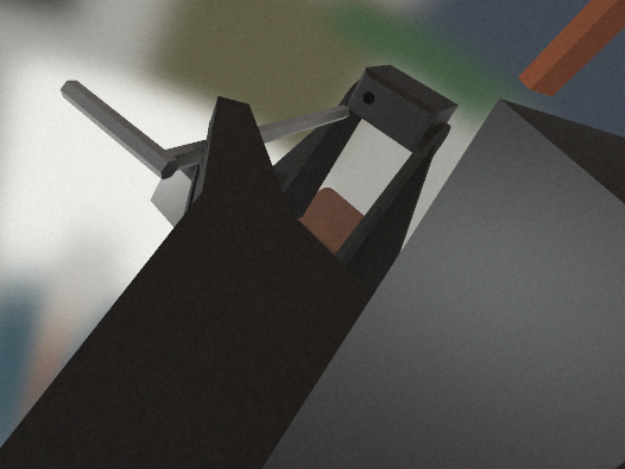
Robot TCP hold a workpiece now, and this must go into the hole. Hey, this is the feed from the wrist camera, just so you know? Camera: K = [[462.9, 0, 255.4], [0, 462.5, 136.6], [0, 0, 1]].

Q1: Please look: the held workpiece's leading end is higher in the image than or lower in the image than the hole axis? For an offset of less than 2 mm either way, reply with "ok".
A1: lower

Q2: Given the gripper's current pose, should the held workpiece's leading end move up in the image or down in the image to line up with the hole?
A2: up

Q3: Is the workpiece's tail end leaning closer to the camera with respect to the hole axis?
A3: yes

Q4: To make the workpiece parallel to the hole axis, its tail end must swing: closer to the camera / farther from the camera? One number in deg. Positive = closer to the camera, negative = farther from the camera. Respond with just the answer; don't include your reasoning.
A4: -6

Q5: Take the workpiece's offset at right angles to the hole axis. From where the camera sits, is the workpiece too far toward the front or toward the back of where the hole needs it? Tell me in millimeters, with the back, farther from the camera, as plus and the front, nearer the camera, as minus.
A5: -2.1 mm

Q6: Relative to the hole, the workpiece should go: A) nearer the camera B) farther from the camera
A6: B
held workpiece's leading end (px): (344, 111)
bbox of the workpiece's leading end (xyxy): [338, 105, 349, 118]
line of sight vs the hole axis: 27°
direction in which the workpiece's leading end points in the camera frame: [0.56, -0.16, 0.81]
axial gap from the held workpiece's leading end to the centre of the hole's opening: 21.6 mm
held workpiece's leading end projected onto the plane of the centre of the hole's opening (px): (375, 104)
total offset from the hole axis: 3.3 mm
